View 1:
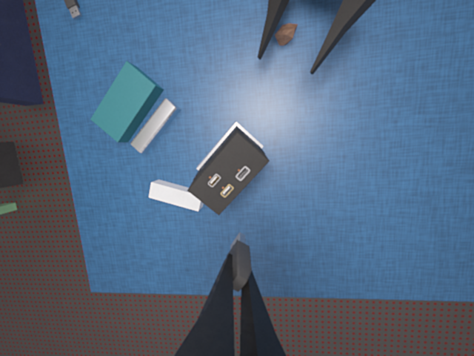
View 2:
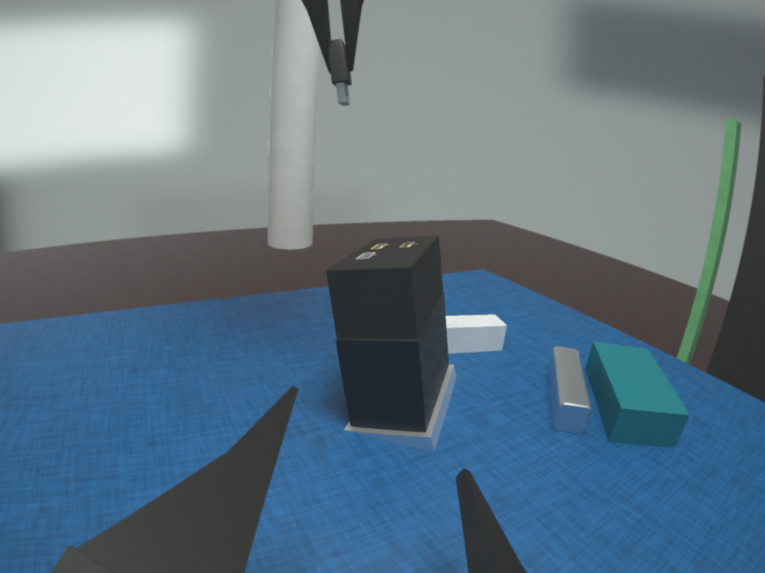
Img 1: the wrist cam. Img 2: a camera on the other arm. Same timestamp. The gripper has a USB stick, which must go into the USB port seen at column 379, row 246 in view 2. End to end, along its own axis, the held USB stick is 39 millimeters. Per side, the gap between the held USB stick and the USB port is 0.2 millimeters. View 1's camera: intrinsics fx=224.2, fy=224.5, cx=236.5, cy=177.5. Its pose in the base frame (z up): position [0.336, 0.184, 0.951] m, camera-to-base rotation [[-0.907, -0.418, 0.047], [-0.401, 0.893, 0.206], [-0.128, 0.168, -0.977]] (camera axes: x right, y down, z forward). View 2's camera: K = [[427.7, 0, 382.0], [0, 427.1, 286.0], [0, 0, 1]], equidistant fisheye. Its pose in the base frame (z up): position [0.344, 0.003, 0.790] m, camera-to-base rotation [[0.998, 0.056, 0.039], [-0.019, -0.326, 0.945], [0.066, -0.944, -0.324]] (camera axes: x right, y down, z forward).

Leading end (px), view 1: (237, 240)
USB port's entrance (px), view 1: (227, 190)
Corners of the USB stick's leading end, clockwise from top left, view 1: (239, 231), (245, 234), (236, 248), (230, 245)
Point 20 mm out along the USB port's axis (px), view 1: (226, 198)
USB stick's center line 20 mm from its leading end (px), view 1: (238, 259)
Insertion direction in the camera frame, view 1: [-0.01, -0.29, 0.96]
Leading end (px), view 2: (344, 104)
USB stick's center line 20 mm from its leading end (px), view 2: (340, 71)
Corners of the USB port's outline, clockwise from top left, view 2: (372, 248), (378, 244), (386, 243), (380, 248)
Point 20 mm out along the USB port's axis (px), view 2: (375, 212)
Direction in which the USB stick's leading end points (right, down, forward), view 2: [0.10, 0.96, 0.26]
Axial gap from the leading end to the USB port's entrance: 84.5 mm
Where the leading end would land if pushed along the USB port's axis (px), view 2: (361, 248)
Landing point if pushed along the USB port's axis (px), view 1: (236, 194)
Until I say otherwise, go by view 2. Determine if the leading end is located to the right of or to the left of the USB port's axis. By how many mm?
Left, 10.5 mm
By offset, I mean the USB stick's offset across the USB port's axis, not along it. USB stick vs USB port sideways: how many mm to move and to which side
10.5 mm, right
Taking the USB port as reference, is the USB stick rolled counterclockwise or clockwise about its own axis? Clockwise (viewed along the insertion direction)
Counterclockwise
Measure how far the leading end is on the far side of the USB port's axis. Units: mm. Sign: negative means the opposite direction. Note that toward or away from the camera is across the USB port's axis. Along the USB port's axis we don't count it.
-0.2
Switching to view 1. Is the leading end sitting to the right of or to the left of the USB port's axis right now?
Right
